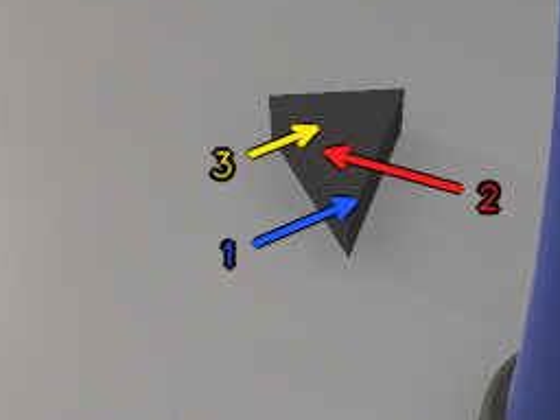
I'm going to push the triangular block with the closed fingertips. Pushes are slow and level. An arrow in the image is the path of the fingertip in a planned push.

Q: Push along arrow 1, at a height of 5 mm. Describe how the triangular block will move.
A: It slides, and turns counterclockwise by about 30° (seen from above).

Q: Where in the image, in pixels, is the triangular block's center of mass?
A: (340, 153)

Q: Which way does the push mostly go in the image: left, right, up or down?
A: right
